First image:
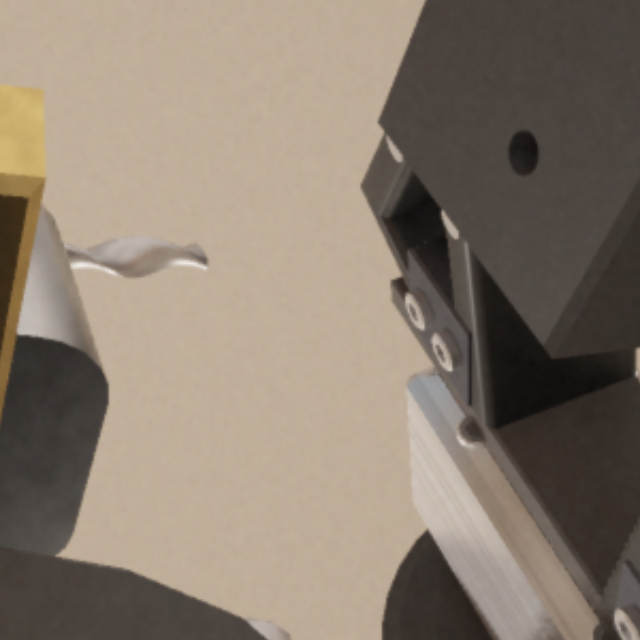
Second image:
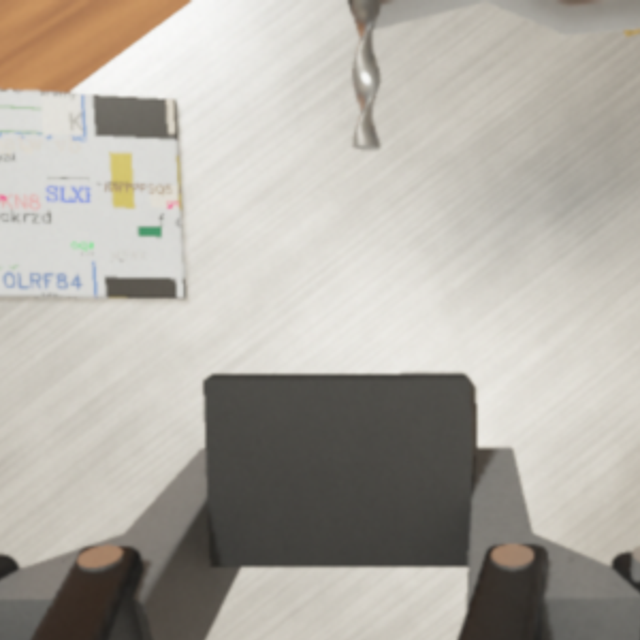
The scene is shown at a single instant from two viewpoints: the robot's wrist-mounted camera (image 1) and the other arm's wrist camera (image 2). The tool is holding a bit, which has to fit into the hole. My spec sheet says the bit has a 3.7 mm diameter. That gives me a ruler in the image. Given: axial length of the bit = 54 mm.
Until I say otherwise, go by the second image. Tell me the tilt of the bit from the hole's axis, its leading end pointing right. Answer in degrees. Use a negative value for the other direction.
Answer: -1

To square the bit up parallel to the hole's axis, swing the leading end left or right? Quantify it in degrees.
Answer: 1° right

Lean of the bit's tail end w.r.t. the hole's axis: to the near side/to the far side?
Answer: far side

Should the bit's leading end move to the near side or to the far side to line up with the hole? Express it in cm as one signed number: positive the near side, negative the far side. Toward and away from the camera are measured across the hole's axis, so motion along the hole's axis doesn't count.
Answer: -0.90

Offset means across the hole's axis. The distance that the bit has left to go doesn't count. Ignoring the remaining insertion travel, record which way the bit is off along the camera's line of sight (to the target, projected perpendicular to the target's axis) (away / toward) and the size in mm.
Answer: Toward, 9.0 mm

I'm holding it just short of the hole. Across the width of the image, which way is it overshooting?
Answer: To the left.

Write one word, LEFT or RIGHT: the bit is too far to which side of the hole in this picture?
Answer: LEFT
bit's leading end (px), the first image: (199, 255)
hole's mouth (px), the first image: (523, 153)
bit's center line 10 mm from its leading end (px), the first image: (93, 258)
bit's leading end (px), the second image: (366, 148)
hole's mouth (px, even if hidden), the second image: (381, 377)
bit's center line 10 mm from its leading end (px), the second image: (366, 69)
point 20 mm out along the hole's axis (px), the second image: (379, 232)
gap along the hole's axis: 2.86 cm
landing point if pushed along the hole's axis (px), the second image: (371, 374)
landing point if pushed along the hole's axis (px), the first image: (483, 230)
